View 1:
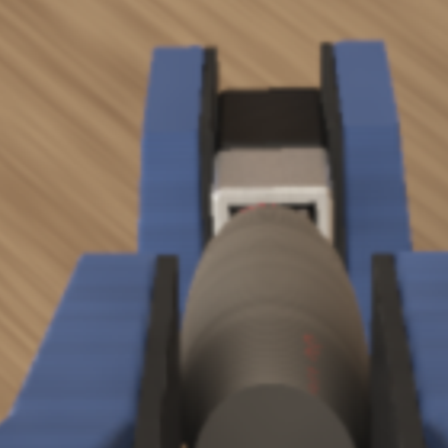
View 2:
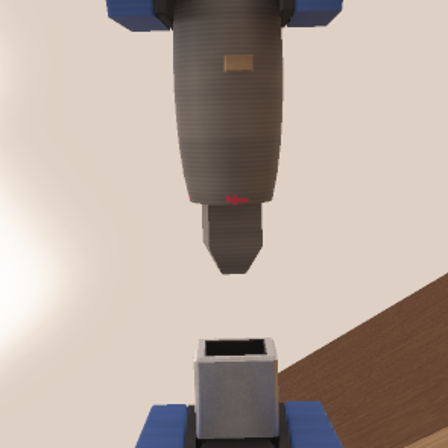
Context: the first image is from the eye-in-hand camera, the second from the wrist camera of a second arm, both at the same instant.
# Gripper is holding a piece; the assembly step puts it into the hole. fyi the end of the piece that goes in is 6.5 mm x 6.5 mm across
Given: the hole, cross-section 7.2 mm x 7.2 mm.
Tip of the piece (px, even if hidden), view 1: x=272, y=237
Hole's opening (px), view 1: x=273, y=245
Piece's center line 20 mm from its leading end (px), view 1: x=274, y=346
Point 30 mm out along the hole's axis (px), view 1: x=277, y=410
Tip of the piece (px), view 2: x=232, y=272
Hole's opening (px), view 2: x=235, y=347
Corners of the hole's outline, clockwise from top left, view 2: x=206, y=340, x=263, y=339, x=265, y=354, x=205, y=355
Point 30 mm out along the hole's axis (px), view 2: x=229, y=94
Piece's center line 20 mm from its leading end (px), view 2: x=228, y=106
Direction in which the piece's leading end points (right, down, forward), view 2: [0.02, 0.97, 0.26]
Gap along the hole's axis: 8.6 mm
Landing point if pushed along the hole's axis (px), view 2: x=234, y=338
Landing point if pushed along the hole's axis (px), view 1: x=271, y=198

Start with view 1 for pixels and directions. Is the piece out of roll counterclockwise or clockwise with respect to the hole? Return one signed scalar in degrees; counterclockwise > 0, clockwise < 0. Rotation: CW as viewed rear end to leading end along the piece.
8

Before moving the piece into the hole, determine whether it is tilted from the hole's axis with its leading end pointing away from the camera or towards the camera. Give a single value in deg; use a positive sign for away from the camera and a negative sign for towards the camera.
0

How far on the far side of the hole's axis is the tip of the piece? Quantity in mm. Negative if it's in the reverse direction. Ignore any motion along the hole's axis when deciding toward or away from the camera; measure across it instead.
-4.2
